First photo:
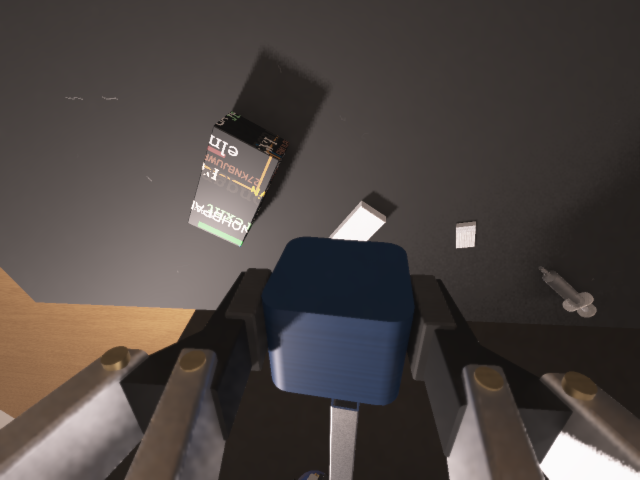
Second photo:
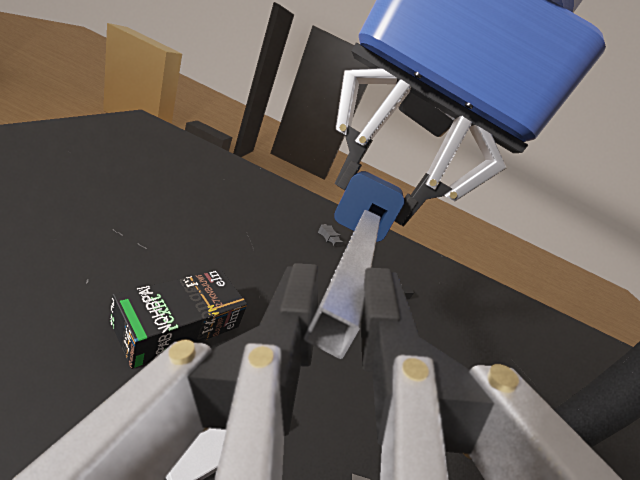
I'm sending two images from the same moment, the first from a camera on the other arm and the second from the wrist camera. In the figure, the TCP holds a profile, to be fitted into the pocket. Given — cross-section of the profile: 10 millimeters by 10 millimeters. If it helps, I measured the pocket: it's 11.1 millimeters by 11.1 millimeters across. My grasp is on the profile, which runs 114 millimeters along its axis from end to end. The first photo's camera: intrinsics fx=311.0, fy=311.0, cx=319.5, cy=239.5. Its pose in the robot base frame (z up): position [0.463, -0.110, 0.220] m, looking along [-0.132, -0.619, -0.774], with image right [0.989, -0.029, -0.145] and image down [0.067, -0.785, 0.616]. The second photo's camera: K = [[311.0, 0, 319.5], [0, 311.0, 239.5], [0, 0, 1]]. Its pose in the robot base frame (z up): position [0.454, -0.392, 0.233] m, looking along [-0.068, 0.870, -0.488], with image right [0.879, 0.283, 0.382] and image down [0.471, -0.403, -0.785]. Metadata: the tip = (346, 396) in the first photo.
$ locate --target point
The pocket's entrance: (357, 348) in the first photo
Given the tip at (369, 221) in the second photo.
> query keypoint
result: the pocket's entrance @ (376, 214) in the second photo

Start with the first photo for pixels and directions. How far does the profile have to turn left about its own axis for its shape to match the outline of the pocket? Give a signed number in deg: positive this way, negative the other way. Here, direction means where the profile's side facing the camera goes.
-1
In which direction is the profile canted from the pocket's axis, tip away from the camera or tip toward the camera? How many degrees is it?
0°
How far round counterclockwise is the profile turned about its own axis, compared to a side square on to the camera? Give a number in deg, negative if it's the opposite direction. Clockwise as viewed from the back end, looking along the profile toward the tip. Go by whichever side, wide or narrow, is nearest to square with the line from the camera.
+3
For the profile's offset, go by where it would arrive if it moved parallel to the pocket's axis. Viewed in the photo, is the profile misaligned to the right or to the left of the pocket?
Left
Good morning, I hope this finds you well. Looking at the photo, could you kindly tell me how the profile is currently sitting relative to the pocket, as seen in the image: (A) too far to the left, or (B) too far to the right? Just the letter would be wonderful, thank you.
A
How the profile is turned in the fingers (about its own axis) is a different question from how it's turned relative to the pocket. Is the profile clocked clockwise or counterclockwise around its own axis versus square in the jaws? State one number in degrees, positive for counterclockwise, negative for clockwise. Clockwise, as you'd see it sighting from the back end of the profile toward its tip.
-22
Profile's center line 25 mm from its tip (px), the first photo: (343, 434)
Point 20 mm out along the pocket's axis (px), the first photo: (354, 387)
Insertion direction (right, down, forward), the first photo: [-0.01, -0.87, -0.49]
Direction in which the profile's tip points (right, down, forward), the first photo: [-0.01, -0.87, -0.50]
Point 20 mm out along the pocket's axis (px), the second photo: (374, 221)
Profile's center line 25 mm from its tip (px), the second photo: (365, 232)
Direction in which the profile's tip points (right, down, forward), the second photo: [0.22, -0.28, 0.93]
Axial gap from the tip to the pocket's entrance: 26 mm
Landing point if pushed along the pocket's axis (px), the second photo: (371, 212)
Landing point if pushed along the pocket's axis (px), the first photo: (348, 347)
